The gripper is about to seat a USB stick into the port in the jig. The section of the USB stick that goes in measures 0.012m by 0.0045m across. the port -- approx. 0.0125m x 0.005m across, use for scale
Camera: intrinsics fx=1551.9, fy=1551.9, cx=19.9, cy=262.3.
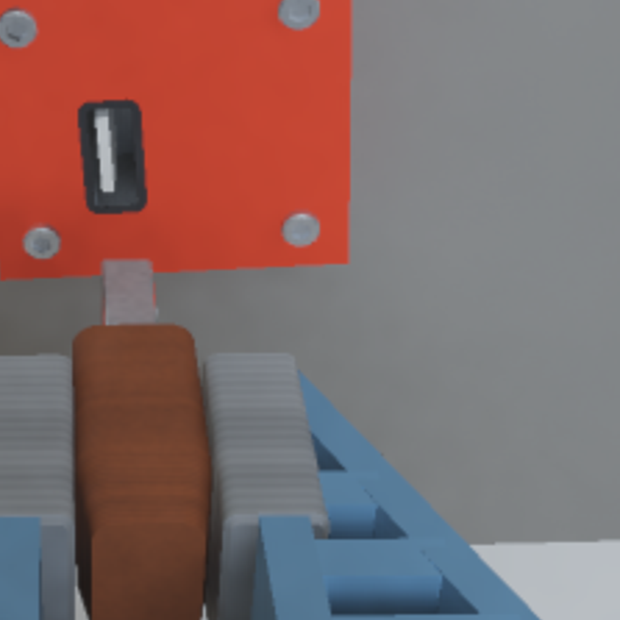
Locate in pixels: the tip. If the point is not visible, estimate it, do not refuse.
(125, 312)
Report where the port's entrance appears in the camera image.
(112, 158)
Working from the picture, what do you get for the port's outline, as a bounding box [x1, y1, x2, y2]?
[86, 107, 138, 206]
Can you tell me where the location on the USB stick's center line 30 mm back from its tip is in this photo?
(143, 542)
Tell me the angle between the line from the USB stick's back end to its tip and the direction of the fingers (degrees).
1°
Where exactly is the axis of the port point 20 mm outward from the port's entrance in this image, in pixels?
(108, 256)
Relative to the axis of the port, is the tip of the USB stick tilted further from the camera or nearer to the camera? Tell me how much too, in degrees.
0°
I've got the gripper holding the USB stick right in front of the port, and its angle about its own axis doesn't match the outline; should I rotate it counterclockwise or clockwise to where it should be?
Rotate it 5° counterclockwise.
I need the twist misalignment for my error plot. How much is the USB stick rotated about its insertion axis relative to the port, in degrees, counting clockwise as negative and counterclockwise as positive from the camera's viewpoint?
-5°
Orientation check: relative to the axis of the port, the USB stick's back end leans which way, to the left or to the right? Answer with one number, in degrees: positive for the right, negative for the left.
4
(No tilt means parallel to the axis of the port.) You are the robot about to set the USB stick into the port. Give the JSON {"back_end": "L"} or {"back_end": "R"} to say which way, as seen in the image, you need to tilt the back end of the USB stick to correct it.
{"back_end": "L"}
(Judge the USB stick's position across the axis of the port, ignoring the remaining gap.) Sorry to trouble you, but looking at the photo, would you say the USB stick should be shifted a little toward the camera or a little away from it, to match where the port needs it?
away
